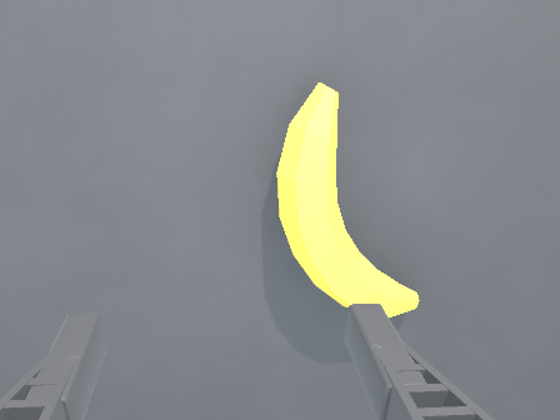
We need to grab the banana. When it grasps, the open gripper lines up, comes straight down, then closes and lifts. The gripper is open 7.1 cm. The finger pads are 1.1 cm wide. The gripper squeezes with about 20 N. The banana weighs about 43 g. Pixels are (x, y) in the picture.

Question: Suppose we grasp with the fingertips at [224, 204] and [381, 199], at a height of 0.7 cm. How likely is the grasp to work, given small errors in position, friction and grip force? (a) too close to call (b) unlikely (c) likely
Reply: c
